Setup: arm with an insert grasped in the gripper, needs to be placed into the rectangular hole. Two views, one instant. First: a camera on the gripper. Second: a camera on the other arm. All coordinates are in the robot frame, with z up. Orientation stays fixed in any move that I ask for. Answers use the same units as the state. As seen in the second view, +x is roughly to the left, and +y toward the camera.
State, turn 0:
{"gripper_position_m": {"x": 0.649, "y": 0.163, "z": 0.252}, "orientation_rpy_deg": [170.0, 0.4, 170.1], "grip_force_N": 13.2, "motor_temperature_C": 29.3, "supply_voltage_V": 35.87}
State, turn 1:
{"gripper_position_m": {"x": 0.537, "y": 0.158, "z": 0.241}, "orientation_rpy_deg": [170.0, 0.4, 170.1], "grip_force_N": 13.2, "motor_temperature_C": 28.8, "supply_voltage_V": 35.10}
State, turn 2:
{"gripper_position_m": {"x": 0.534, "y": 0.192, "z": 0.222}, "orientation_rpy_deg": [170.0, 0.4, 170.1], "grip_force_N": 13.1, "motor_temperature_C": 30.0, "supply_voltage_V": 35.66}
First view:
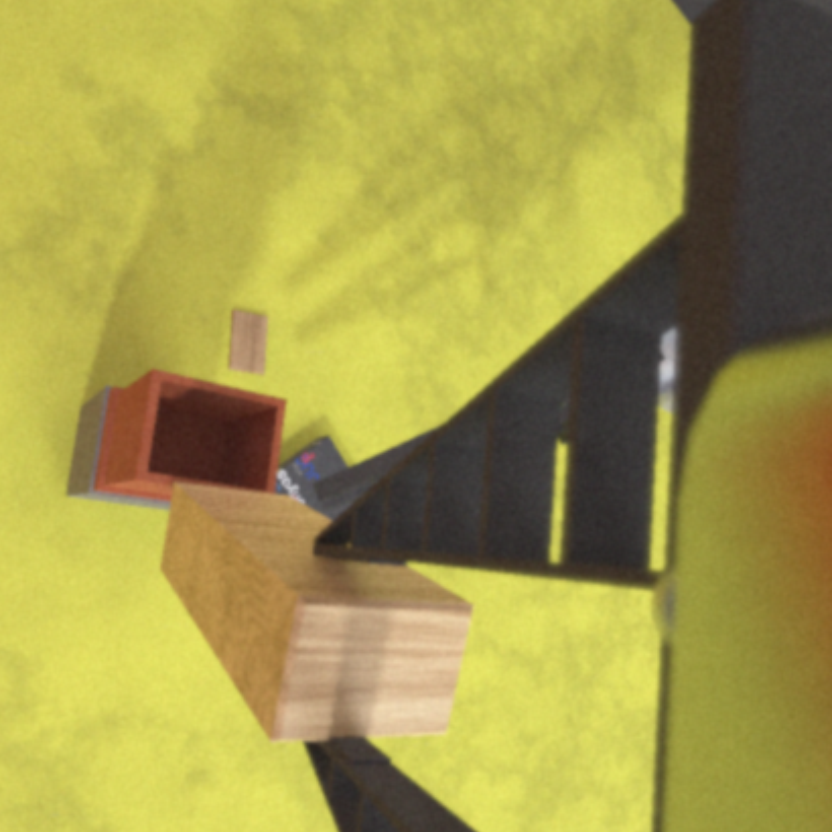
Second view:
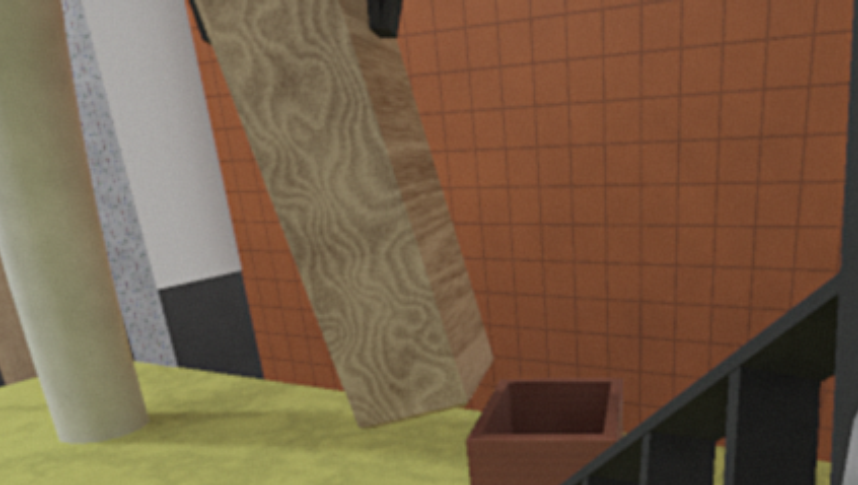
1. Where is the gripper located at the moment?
{"x": 0.534, "y": 0.192, "z": 0.222}
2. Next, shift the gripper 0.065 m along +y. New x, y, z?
{"x": 0.534, "y": 0.257, "z": 0.222}
